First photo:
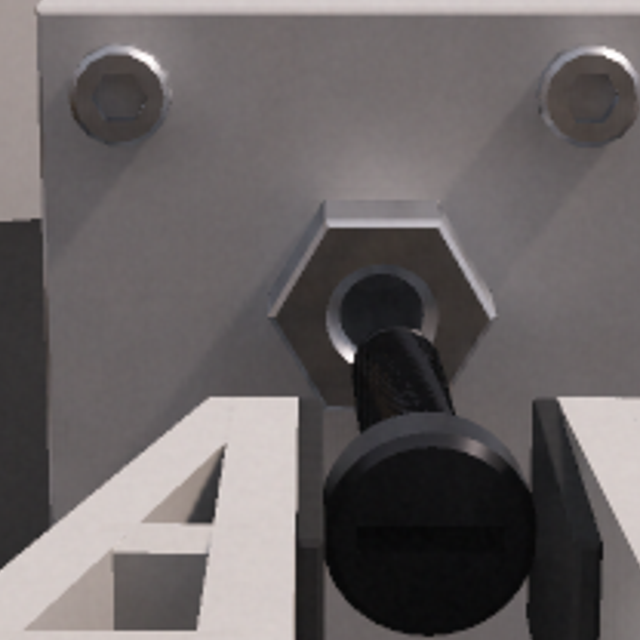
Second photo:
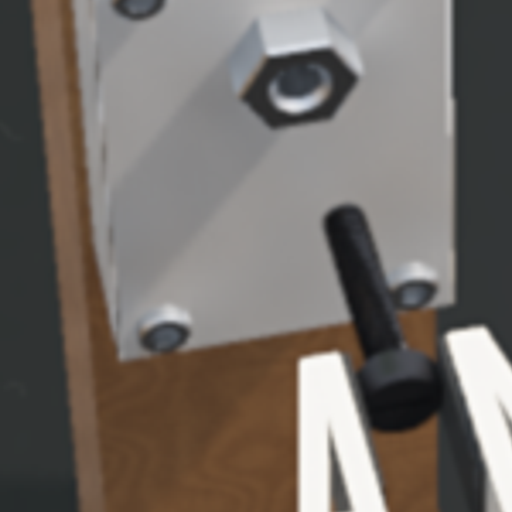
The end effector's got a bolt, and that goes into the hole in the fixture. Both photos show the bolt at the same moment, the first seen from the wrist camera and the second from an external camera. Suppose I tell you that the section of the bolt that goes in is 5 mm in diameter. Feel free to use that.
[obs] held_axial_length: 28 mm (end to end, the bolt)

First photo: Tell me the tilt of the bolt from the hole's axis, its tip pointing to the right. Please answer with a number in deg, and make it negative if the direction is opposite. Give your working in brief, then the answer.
Tip at [396, 368]
20 mm back along its center line: [419, 484]
If it were straight, that would be at [410, 491]
The difference has a component of 9.2 px to the right
At about 21.43 px/mm, that's 9.2 / 21.43 = 0.4 mm
Its back end leans asin(0.4 / 20) = 1° that way, so its tip points to the left
So: -1
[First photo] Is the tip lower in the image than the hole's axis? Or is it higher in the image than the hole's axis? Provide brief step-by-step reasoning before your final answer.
Tip at [396, 368], hole at [382, 318]
Gap along the axis ≈ 24.2 mm
Pushed straight in, it lands at [383, 259]
Its miss has a component of 58.8 px toward the top of the picture
Scale that way ≈ 15.0 px/mm
Offset = 58.8 / 15.0 = 3.9 mm
So: higher
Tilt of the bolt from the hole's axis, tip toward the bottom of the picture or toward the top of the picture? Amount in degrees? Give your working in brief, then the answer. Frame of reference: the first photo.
Tip at [396, 368]
20 mm back along its center line: [419, 484]
If it were straight, that would be at [410, 491]
The difference has a component of 7.0 px toward the top of the picture
At about 20.22 px/mm, that's 7.0 / 20.22 = 0.3 mm
Its back end leans asin(0.3 / 20) = 1° that way, so its tip points toward the bottom of the picture
So: down, 1 degree
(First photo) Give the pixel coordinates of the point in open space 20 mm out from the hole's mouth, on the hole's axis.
[392, 412]
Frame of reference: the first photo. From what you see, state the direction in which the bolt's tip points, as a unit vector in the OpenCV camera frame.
[0.00, -0.26, 0.97]
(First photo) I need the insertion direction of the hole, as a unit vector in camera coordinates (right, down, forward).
[0.02, -0.28, 0.96]
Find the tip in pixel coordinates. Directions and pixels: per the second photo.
[343, 218]
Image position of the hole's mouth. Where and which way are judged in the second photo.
[300, 87]
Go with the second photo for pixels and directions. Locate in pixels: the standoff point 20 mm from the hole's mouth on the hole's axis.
[335, 215]
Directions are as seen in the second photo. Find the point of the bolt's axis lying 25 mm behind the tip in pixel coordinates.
[396, 387]
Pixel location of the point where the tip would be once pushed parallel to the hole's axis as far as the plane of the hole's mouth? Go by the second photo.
[299, 63]
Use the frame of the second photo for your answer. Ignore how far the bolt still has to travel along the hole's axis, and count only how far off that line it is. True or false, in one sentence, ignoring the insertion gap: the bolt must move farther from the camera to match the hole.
True, it must move farther from the camera.
